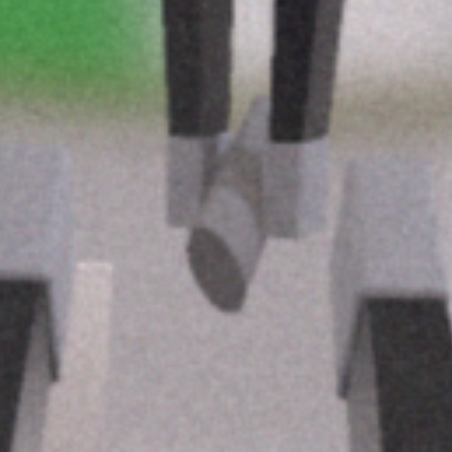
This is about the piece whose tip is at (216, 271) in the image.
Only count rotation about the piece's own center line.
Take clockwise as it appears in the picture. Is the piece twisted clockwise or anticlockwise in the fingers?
Anticlockwise
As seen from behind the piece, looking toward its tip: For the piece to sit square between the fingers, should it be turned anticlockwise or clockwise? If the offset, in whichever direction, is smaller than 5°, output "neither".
Anticlockwise
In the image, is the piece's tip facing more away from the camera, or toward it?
Toward
